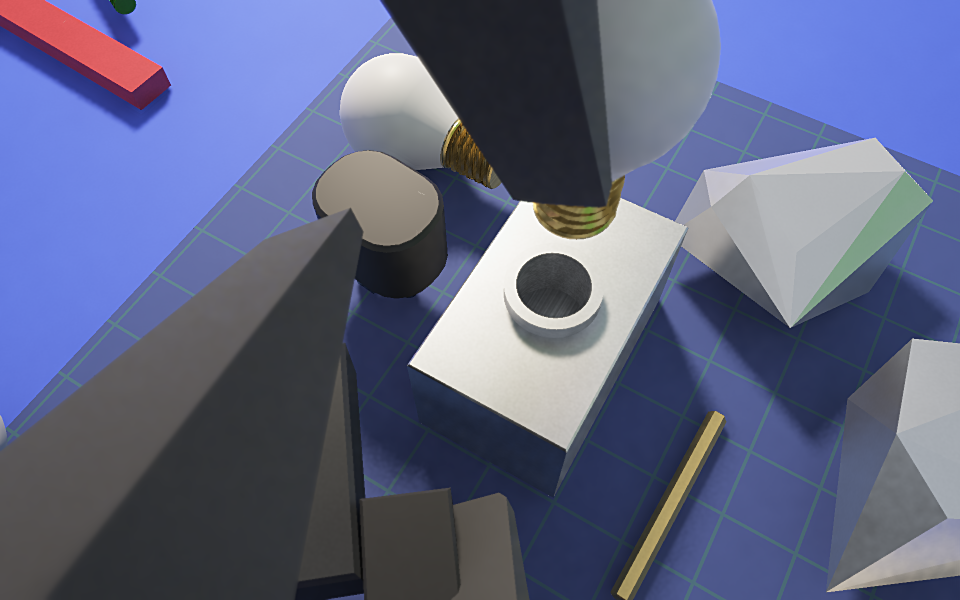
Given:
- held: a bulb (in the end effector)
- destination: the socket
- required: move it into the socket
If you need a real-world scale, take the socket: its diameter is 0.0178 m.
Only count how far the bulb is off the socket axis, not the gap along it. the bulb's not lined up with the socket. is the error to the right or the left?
to the right

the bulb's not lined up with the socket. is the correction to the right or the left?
to the left
